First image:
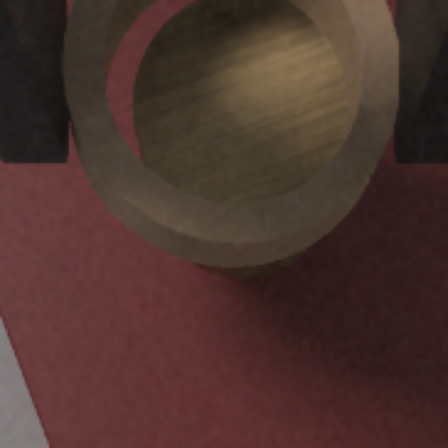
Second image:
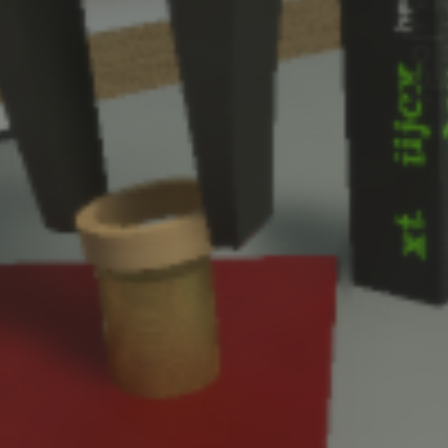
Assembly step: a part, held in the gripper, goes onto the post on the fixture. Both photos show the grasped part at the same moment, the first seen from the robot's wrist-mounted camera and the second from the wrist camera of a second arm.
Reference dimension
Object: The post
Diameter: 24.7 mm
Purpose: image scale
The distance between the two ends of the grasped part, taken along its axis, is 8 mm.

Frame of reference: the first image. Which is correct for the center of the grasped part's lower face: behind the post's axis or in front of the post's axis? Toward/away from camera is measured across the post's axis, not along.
In front
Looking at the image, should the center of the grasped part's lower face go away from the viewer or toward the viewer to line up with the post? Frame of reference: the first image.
Away
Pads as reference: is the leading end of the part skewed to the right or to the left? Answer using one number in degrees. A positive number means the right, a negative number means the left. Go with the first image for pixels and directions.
-4.5
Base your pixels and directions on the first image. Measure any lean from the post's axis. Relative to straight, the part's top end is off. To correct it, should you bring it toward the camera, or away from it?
toward
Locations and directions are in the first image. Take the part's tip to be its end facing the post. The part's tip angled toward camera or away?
toward
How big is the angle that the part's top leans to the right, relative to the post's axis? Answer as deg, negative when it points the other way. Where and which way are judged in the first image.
4.6
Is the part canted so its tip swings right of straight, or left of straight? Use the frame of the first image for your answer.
Left
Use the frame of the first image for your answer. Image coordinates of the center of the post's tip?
x=243, y=106
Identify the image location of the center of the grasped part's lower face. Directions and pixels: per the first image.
x=227, y=106
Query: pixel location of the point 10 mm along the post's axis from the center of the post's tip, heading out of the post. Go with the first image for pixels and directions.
x=244, y=68
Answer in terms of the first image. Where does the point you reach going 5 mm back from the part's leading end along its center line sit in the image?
x=231, y=84
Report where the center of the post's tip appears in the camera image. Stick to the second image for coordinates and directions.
x=153, y=261
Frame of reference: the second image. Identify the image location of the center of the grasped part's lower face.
x=162, y=238
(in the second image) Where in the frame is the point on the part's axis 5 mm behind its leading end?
x=157, y=217
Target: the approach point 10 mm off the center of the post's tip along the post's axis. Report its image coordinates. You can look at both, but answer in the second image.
x=148, y=217
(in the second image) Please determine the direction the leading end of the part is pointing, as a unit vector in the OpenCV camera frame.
[0.18, 0.93, 0.34]
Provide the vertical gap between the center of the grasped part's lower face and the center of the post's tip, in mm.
4.6 mm
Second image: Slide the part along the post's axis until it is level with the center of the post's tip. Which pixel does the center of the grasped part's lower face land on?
x=164, y=259
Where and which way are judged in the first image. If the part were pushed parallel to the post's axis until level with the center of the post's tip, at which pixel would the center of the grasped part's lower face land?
x=228, y=122
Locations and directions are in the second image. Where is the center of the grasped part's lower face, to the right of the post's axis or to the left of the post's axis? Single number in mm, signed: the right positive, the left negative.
2.3
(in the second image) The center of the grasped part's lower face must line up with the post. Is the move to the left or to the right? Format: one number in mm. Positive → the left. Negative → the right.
2.3
